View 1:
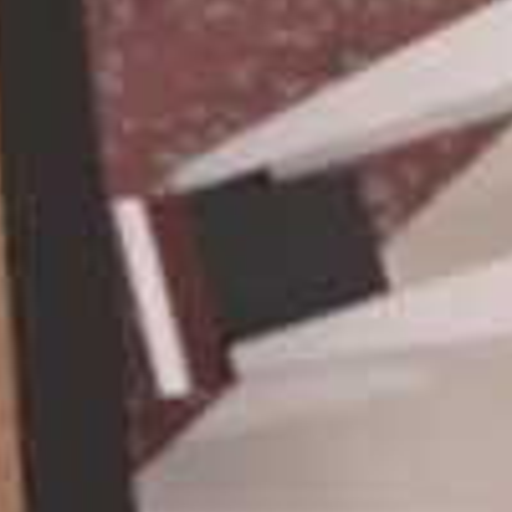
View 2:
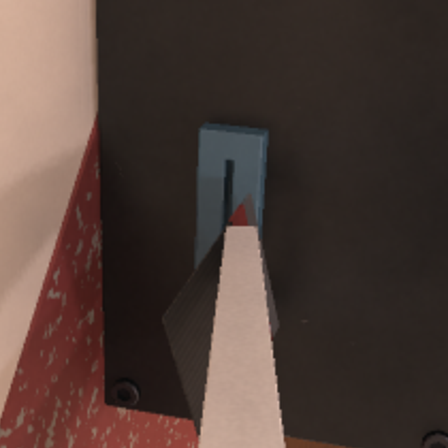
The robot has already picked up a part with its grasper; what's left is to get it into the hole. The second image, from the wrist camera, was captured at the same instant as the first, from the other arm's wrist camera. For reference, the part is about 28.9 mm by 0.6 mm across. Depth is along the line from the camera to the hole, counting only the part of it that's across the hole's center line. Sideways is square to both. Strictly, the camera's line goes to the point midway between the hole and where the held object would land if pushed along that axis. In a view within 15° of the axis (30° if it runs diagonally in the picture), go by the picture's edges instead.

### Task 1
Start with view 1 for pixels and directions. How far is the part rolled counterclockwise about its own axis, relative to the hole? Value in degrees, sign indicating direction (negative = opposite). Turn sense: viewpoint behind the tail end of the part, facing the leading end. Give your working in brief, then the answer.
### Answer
Across its leading end, its midline runs from (114, 207) to (161, 392)
Matched to the hole, that would run from (110, 216) to (165, 384)
So it's rolled about 12° counterclockwise
So: 12
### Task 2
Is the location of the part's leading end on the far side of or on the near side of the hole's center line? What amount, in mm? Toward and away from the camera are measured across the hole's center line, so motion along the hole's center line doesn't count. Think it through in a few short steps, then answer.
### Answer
View 1: leading end at (137, 298), hole at (117, 344)
View 2: leading end at (264, 262), hole at (225, 238)
Let g be the gap along the axis, d the offset away from view 1's camera, and s the offset downward in view 1
s ≈ -6.4 mm
In view 1 it looks 3.1 mm out along the axis: 1.0 g - 0.1 d = 3.1
In view 2 it looks -0.3 mm out along the axis: 0.42 g + 0.77 d - 0.48 s = -0.3
Solving: g = 2.5 mm, d = -5.8 mm
So: 5.8 mm to the near side
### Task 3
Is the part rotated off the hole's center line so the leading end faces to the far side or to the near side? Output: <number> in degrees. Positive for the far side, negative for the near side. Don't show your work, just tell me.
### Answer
-11
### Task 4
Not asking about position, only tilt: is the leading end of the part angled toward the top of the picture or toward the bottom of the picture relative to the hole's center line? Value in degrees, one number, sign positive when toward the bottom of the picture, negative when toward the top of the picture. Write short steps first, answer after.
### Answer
Leading end at (137, 298)
30 mm back along its center line: (333, 268)
If it were straight, that would be at (347, 292)
The difference has a component of 24.3 px toward the top of the picture
At about 7.01 px/mm, that's 24.3 / 7.01 = 3.5 mm
Its tail end leans asin(3.5 / 30) = 7° that way, so its leading end points toward the bottom of the picture
So: 7
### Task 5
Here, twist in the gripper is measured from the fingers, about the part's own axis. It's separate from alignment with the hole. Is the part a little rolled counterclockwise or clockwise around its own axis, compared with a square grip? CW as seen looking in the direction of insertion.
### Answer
counterclockwise
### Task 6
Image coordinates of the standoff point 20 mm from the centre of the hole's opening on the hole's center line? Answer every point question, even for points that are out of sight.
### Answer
(255, 339)
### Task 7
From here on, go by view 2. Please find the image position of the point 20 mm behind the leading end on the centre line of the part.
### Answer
(227, 326)
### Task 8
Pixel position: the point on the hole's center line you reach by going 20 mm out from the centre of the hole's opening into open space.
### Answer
(196, 280)
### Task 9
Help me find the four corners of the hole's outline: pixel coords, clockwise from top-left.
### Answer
(224, 160), (233, 161), (225, 309), (218, 308)
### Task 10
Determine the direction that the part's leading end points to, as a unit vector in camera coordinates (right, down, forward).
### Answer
[0.33, -0.57, 0.75]
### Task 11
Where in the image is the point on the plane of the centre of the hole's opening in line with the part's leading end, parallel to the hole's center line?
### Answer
(266, 257)
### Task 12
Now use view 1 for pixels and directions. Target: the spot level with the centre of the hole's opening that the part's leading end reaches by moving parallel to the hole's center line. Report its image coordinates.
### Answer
(119, 298)
